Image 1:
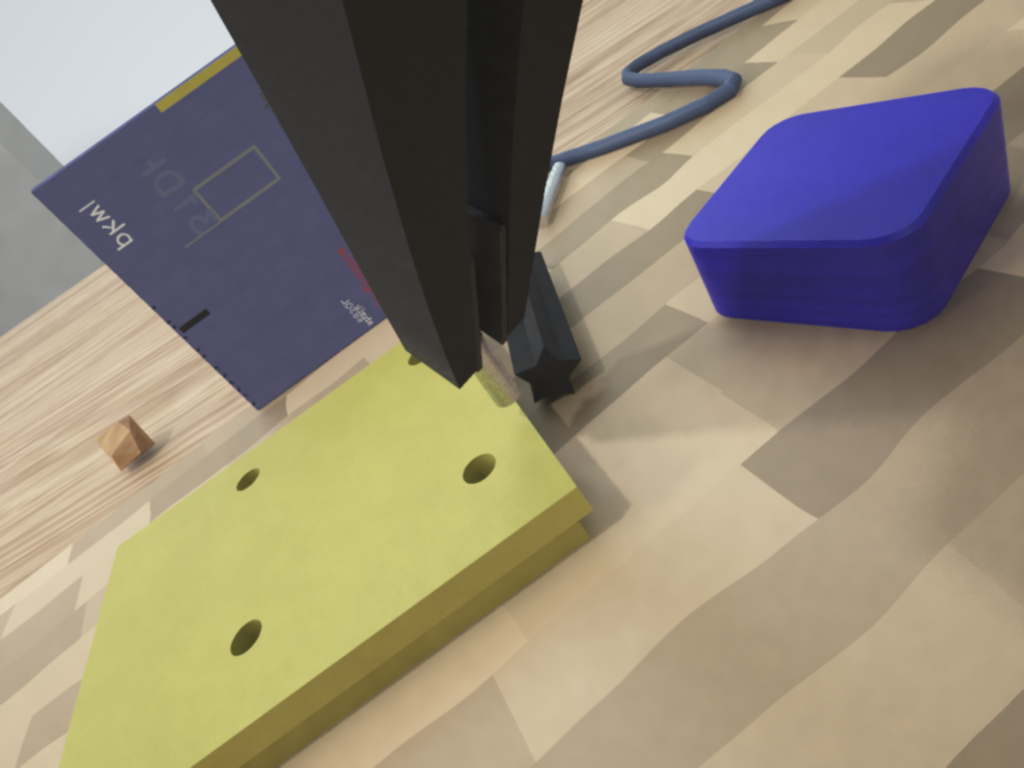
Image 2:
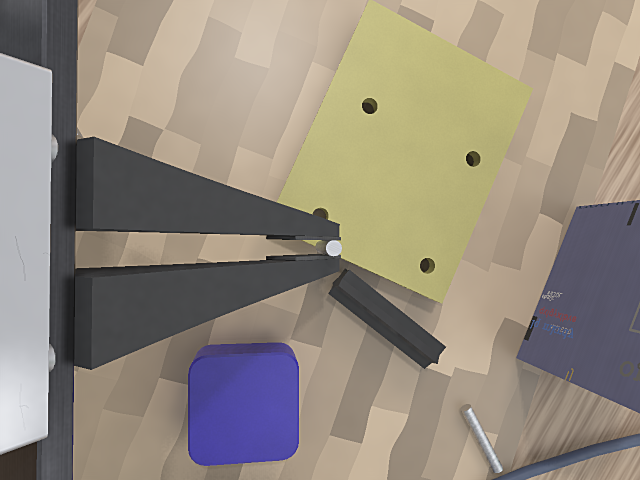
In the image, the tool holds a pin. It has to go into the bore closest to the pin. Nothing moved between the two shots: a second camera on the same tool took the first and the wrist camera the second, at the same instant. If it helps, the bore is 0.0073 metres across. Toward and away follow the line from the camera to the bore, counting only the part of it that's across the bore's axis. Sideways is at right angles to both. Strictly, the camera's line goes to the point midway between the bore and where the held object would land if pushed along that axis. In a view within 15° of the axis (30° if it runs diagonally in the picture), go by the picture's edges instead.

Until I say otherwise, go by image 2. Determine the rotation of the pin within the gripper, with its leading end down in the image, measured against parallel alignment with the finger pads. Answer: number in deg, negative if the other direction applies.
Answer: 0

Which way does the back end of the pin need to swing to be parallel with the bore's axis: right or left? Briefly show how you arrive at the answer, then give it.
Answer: Leading end at (321, 246)
30 mm back along its center line: (331, 247)
If it were straight, that would be at (334, 247)
The difference has a component of 3.1 px left
At about 2.75 px/mm, that's 3.1 / 2.75 = 1.1 mm
Its back end leans asin(1.1 / 30) = 2° that way, so its leading end points right
=> Right

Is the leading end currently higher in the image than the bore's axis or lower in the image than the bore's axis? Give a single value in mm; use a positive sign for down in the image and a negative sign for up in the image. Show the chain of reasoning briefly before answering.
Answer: Leading end at (321, 246), bore at (320, 215)
Gap along the axis ≈ 5.9 mm
Pushed straight in, it lands at (319, 246)
Its miss has a component of 30.5 px down in the image
Scale that way ≈ 2.28 px/mm
Offset = 30.5 / 2.28 = 13.4 mm
=> 13.4

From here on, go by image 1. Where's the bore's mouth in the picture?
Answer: (479, 468)

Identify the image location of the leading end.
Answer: (507, 396)

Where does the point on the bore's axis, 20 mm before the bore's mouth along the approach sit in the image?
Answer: (419, 396)

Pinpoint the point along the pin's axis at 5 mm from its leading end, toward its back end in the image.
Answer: (495, 378)

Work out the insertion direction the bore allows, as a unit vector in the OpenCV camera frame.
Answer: [0.49, 0.69, 0.54]

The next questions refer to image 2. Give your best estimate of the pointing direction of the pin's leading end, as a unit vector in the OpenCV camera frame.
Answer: [-0.11, 0.00, 0.99]

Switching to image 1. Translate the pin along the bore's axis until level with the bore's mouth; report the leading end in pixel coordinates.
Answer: (522, 417)
